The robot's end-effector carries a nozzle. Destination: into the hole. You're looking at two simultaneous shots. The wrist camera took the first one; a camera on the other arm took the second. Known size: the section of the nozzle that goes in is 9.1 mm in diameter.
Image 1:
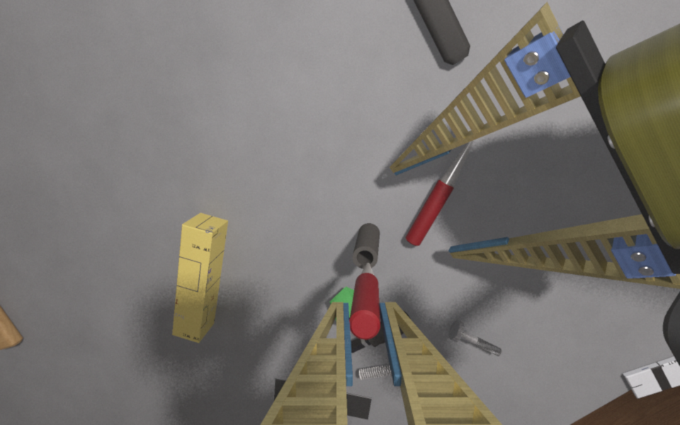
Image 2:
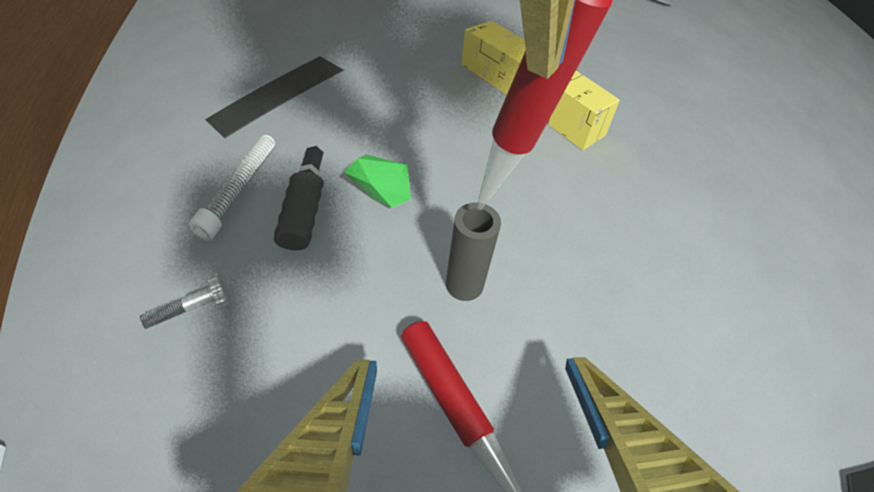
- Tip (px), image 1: [368, 264]
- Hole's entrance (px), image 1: [365, 257]
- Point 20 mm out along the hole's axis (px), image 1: [362, 274]
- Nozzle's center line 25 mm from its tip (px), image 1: [367, 278]
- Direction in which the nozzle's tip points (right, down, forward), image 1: [0.11, -0.14, 0.98]
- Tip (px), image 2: [479, 207]
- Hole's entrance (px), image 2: [478, 220]
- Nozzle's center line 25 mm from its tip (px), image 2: [504, 155]
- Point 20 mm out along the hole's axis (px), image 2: [486, 175]
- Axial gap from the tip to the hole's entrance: 8.9 mm
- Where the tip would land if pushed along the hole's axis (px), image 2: [475, 225]
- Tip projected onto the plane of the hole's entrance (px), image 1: [369, 257]

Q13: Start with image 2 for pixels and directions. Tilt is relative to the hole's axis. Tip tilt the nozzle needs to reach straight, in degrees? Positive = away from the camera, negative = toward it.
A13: -7°

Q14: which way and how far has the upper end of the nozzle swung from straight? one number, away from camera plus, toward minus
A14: -7°

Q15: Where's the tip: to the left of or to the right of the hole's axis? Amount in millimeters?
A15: 0.4 mm left

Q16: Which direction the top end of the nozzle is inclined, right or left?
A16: It is inclined to the right.

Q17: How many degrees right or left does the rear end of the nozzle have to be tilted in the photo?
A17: 9° left.

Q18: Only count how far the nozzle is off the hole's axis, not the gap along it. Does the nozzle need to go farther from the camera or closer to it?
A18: Farther from the camera, by 2.3 mm.

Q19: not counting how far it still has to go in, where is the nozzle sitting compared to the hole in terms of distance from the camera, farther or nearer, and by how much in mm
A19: nearer, 2.3 mm
